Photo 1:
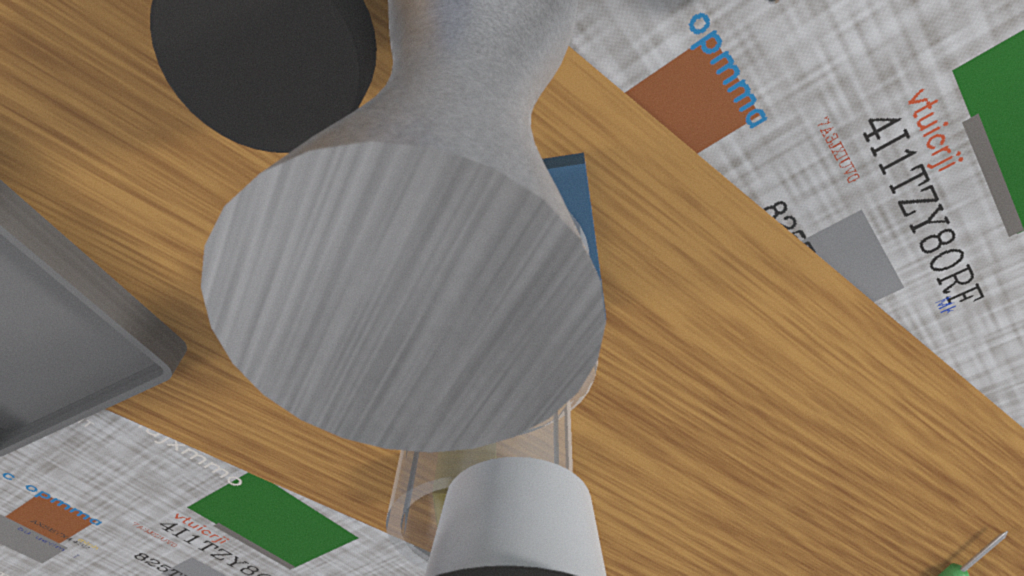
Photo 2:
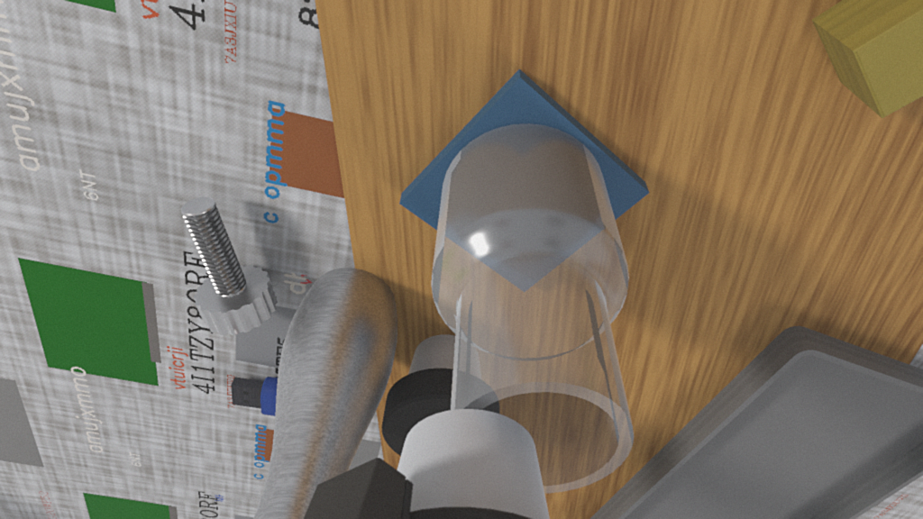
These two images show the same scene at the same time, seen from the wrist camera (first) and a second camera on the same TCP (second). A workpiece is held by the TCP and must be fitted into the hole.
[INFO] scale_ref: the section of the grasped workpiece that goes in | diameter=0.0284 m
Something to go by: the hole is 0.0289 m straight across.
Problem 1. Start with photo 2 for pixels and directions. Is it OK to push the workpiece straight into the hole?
No. Move the workpiece 13 mm right and 1 mm closer to the camera. Then slide it straight in.
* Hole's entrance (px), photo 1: (480, 533)
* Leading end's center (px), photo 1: (518, 502)
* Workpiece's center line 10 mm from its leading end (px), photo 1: (516, 557)
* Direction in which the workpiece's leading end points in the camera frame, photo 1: [0.03, -0.62, 0.79]
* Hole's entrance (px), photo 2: (540, 442)
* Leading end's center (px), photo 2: (469, 450)
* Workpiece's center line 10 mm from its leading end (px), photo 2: (468, 499)
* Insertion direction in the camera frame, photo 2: [0.03, -0.62, 0.79]
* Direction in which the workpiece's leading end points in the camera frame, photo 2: [0.03, -0.62, 0.79]
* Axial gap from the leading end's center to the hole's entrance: 1 mm
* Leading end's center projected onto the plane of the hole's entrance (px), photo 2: (469, 446)
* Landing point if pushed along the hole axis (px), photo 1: (518, 497)

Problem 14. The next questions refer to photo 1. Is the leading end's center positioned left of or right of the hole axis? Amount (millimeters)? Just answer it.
6 mm right

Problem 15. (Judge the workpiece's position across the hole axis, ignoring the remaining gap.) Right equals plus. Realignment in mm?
-6 mm
